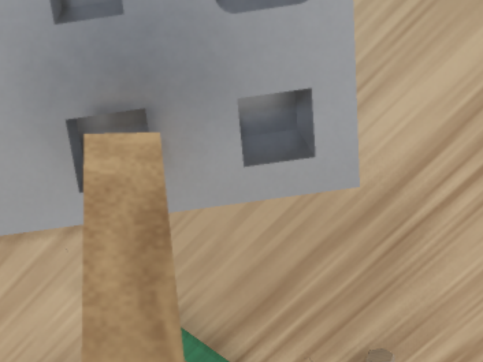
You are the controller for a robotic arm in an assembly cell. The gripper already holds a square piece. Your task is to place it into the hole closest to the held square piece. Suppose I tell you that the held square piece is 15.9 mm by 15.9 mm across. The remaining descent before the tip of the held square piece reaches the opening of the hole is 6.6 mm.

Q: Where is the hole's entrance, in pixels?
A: (111, 151)

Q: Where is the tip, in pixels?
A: (122, 161)

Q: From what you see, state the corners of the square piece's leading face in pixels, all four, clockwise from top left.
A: (84, 133), (159, 132), (157, 187), (86, 189)

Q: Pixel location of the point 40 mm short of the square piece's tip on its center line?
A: (128, 308)

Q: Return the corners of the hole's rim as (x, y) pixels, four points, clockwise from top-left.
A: (65, 119), (145, 108), (156, 182), (79, 193)

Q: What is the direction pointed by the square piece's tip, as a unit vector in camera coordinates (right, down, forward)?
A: [-0.04, -0.68, 0.73]

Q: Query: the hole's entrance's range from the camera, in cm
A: 17.1 cm

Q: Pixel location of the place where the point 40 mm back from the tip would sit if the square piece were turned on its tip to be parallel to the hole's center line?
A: (120, 246)

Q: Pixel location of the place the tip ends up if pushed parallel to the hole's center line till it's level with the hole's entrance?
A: (122, 151)

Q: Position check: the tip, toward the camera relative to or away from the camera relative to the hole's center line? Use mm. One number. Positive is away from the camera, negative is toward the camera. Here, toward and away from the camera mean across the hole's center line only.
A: -0.1

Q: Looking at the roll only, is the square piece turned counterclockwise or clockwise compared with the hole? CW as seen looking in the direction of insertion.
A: clockwise

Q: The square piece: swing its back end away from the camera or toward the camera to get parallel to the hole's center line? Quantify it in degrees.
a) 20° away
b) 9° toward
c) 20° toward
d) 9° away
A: c

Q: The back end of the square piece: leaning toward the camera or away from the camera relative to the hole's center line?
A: away

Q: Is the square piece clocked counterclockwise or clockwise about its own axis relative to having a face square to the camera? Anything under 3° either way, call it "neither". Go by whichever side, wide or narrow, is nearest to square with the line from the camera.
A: neither

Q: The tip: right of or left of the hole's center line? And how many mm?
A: right, 2.5 mm

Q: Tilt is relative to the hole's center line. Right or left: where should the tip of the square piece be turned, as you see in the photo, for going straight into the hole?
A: right
